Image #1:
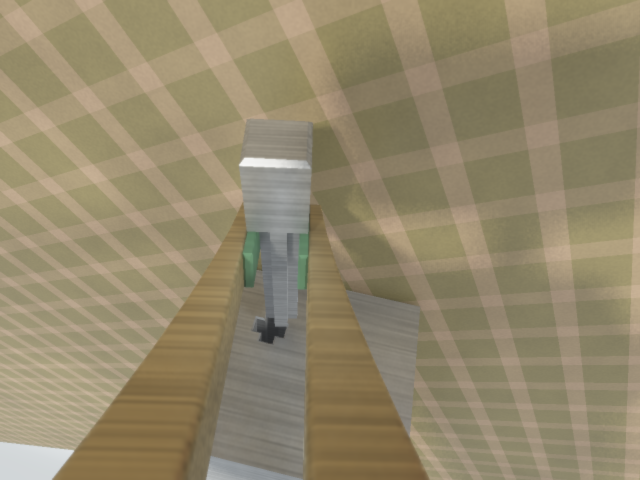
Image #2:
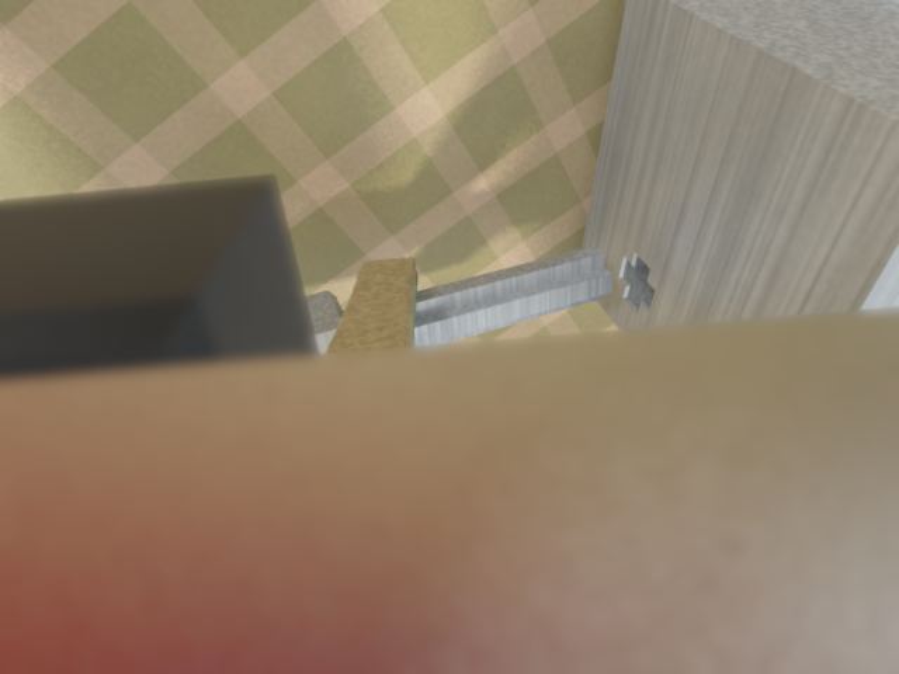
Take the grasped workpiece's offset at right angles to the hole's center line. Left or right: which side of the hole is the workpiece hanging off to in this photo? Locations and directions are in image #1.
right
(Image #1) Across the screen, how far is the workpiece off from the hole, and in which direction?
3.6 mm to the right
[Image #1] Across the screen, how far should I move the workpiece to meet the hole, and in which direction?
3.6 mm to the left
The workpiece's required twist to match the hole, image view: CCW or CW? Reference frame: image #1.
CW
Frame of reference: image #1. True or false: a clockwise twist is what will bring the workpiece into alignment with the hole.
True
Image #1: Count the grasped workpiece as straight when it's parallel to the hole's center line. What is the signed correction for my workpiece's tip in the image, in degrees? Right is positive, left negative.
-2°
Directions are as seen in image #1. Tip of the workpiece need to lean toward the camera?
Yes
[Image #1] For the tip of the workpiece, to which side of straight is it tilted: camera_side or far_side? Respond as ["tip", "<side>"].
["tip", "far_side"]
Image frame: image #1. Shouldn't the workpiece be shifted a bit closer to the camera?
Yes
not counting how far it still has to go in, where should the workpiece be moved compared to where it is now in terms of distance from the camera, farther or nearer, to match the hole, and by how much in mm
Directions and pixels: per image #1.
nearer, 1.0 mm
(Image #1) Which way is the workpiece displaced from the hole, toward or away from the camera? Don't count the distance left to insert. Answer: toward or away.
away
